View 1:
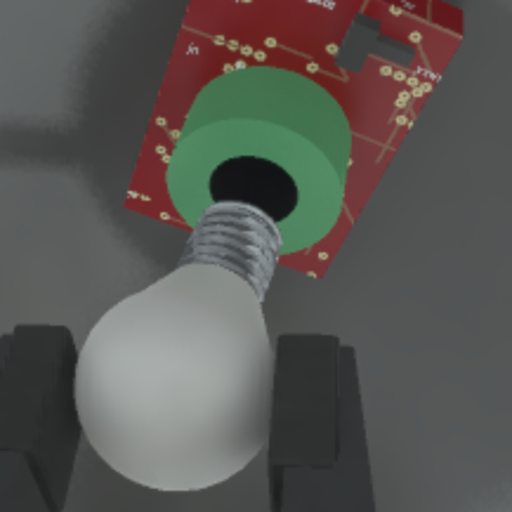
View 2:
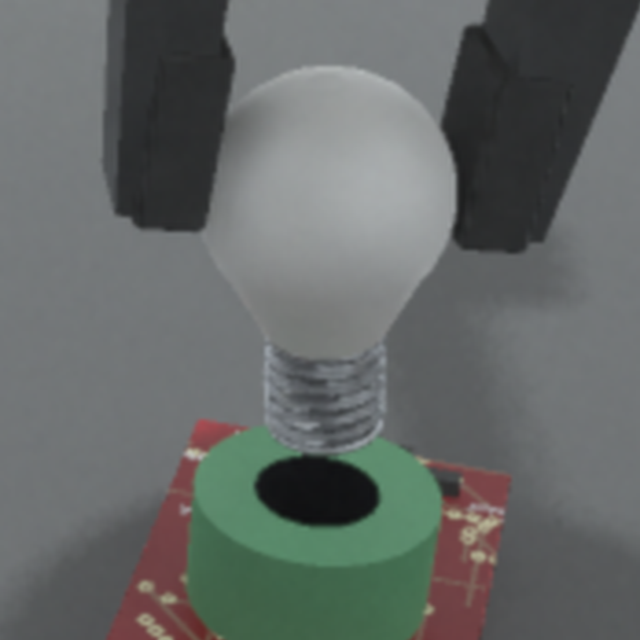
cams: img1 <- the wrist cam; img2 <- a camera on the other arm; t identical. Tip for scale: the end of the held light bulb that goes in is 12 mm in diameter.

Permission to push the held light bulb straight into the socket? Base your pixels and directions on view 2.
Not yet. Tilt the held light bulb's back end 5.3° right and 3.0° away from the camera, pivoting on its leading end. Then slide it straight in.
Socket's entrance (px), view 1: (253, 191)
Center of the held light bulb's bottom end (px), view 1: (241, 231)
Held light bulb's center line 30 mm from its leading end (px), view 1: (166, 413)
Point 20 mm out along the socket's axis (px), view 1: (224, 295)
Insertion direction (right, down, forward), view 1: [0.13, -0.71, 0.70]
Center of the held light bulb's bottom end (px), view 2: (324, 423)
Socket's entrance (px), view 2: (317, 490)
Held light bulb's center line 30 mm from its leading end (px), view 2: (325, 161)
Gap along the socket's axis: 8.3 mm
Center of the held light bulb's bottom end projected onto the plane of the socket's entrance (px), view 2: (316, 490)
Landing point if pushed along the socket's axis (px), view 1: (252, 191)
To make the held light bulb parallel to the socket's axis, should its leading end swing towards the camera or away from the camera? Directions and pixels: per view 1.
Away
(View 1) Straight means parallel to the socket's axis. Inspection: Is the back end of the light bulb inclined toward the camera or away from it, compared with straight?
The back end is inclined 2.9° away from the camera.
